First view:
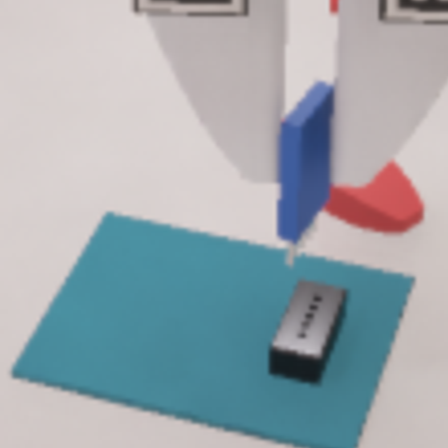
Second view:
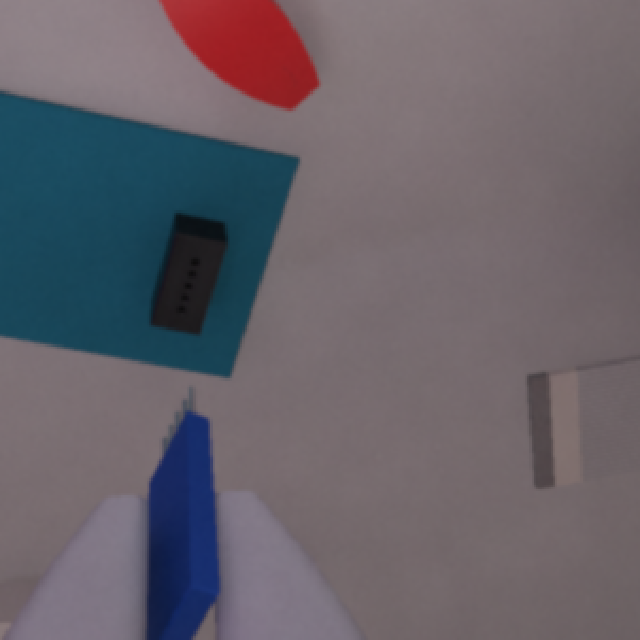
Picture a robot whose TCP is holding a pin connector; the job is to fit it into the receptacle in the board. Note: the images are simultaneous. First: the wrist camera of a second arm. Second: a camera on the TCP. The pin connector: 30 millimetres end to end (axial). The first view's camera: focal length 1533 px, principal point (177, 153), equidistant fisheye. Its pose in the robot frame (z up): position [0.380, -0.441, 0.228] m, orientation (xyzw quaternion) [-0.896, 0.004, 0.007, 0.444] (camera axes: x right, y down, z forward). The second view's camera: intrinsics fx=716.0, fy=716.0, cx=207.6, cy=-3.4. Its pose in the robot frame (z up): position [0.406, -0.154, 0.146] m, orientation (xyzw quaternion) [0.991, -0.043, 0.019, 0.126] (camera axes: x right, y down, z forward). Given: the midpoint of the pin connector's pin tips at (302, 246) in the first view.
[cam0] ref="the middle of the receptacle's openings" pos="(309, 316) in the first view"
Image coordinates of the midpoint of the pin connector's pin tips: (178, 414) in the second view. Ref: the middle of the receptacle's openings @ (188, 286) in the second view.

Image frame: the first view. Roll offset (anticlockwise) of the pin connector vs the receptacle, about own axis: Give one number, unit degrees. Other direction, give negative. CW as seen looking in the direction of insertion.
-10

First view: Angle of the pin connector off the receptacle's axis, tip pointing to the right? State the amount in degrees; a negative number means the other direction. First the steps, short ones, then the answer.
Tip at (302, 246)
30 mm back along its center line: (308, 103)
If it were straight, that would be at (308, 103)
The difference has a component of 0.0 px to the left
At about 6.27 px/mm, that's 0.0 / 6.27 = 0.0 mm
Its back end leans asin(0.0 / 30) = 0° that way
So: 0

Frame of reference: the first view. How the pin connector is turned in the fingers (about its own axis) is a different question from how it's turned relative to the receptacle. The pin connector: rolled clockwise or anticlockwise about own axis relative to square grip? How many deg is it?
24° clockwise

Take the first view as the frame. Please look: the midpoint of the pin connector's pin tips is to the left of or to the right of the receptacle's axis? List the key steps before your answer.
Tip at (302, 246), receptacle at (309, 316)
Gap along the axis ≈ 22.1 mm
Pushed straight in, it lands at (298, 339)
Its miss has a component of 10.5 px to the left
Scale that way ≈ 5.48 px/mm
Offset = 10.5 / 5.48 = 1.9 mm
So: Left

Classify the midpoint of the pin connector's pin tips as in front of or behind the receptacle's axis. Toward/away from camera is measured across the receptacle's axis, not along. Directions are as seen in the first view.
In front

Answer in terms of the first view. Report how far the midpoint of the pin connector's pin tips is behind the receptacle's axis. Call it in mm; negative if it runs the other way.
-6.1

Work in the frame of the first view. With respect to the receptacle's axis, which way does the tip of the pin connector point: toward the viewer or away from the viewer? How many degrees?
0°
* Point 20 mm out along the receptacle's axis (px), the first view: (314, 233)
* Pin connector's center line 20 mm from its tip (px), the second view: (179, 544)
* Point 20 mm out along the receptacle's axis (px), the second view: (191, 370)
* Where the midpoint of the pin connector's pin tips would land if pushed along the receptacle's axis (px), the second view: (177, 316)

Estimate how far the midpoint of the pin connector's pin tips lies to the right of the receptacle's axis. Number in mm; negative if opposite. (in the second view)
-2.1

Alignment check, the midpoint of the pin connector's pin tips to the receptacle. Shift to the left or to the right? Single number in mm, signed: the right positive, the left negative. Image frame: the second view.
2.1

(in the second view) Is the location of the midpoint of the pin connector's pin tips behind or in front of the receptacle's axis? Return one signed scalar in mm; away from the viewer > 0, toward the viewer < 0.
6.1

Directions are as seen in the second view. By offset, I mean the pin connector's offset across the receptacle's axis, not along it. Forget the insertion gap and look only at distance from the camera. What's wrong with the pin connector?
Too far from the camera.
